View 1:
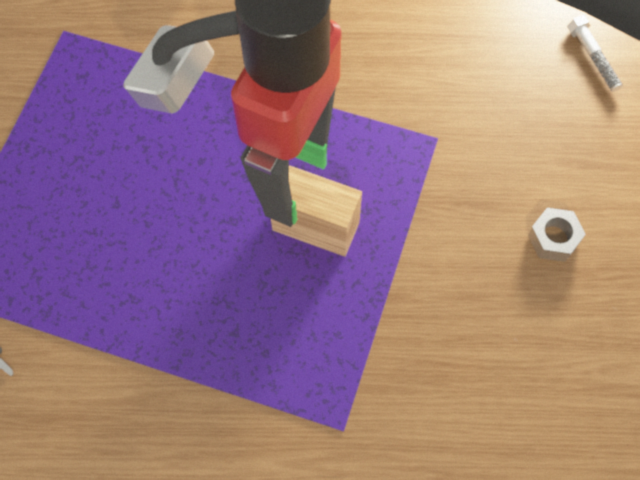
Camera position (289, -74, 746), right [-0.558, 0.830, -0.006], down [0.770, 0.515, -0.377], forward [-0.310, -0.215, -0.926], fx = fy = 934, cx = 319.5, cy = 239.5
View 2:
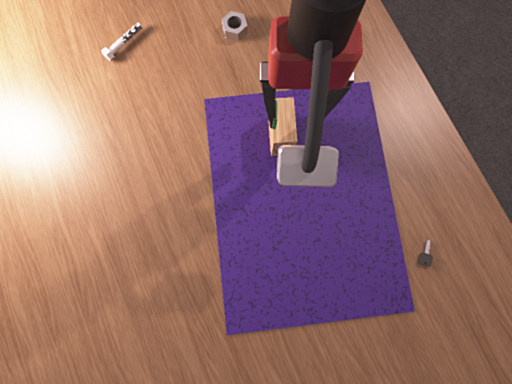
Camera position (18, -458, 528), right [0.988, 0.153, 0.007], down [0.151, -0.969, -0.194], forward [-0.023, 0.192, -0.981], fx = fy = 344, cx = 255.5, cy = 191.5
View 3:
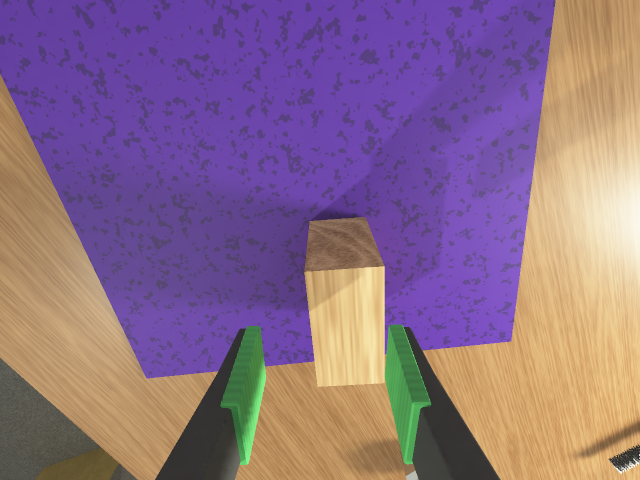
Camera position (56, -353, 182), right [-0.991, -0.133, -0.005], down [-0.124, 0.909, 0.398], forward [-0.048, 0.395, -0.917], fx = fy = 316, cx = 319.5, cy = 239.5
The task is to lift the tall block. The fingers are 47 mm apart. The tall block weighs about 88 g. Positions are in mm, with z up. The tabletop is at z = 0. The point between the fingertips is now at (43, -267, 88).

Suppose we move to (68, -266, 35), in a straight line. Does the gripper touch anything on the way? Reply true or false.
true

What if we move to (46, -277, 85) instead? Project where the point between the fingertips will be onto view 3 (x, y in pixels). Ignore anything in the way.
(318, 323)

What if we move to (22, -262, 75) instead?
(370, 343)

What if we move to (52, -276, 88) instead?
(302, 328)

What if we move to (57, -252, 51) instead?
(293, 317)
